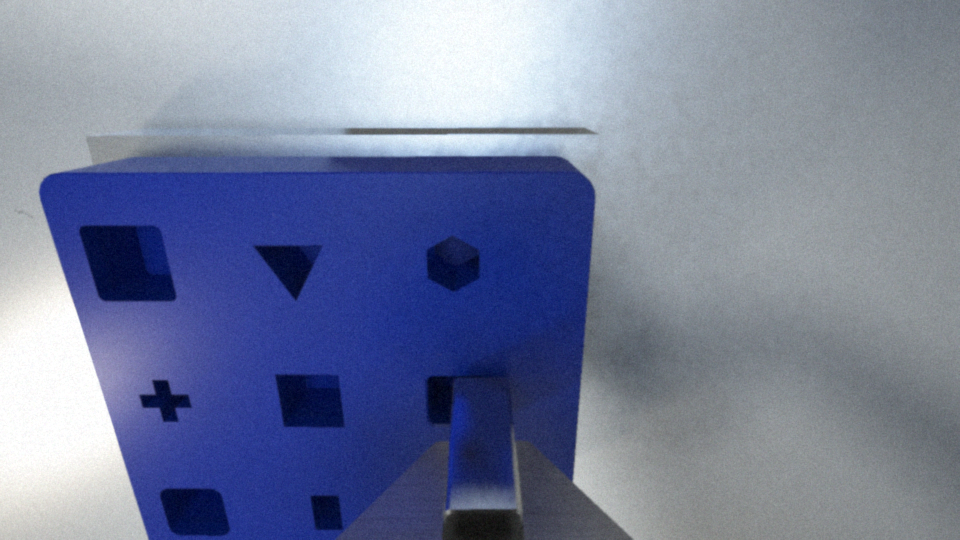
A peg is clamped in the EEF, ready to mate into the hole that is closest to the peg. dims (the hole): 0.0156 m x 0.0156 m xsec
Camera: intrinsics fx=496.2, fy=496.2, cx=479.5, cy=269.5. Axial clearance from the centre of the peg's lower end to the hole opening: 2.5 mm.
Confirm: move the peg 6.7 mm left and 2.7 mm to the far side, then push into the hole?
Not yet. Tilt the peg's tail end 2° to the near side, pivoting on its leading end. Then make that move, and slide it straight in.
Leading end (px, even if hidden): (481, 399)
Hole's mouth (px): (456, 401)
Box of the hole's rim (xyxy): [426, 377, 485, 425]
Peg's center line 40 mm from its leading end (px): (483, 530)
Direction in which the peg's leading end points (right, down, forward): [-0.01, -0.38, 0.92]
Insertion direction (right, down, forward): [0.01, -0.35, 0.94]
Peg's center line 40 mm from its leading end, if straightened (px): (480, 524)
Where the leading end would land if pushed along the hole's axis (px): (481, 394)
